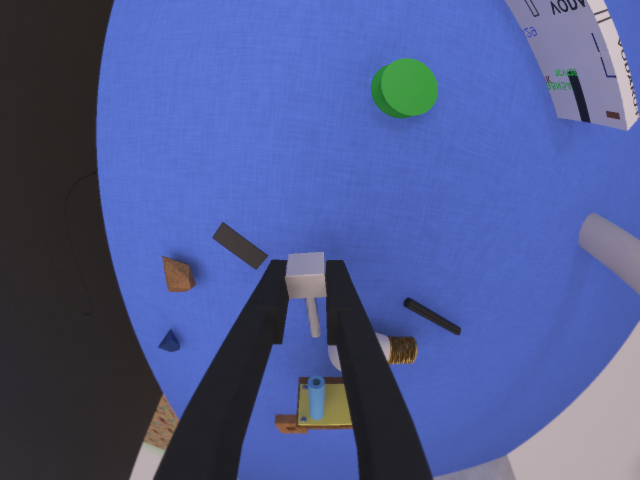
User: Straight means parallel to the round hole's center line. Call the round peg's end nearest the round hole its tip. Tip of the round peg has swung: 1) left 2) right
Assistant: 2
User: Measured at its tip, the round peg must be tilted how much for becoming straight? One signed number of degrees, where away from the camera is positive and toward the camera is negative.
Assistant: -6°
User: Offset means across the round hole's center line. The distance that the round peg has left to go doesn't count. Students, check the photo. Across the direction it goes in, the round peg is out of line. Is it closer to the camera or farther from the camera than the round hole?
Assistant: Closer
